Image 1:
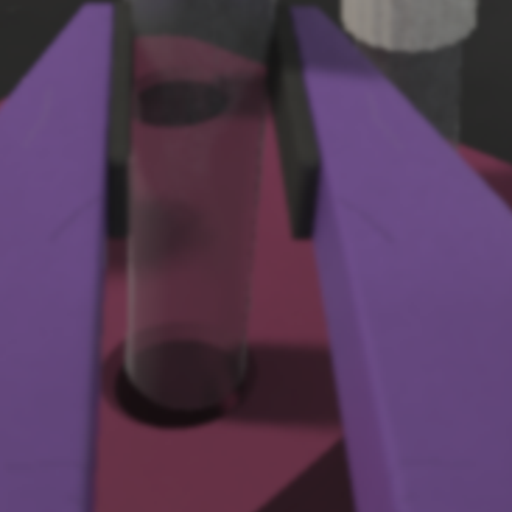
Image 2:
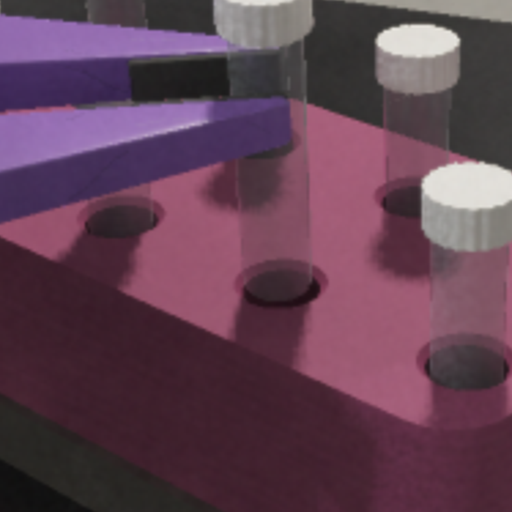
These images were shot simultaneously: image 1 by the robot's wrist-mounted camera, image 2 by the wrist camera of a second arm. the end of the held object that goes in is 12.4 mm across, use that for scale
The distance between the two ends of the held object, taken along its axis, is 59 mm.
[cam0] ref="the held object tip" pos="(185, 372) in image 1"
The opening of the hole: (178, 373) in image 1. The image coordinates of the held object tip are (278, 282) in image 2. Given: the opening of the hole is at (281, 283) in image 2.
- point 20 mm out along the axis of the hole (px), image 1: (163, 227)
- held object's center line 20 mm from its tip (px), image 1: (193, 225)
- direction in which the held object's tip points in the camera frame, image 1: [-0.01, 0.89, 0.46]
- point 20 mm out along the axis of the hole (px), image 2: (276, 185)
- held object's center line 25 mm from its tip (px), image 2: (271, 165)
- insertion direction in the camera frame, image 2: [0.00, 0.85, 0.52]
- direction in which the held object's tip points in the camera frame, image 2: [0.00, 0.79, 0.61]
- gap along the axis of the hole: 1 mm
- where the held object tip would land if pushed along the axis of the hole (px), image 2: (278, 285)
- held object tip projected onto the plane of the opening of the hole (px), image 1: (185, 376)
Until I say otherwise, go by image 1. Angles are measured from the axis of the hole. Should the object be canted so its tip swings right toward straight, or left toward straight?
Right
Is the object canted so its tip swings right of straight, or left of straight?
Left
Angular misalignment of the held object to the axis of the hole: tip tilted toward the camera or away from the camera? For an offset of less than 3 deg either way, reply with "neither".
neither
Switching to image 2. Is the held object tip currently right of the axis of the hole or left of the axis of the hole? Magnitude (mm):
1 mm left
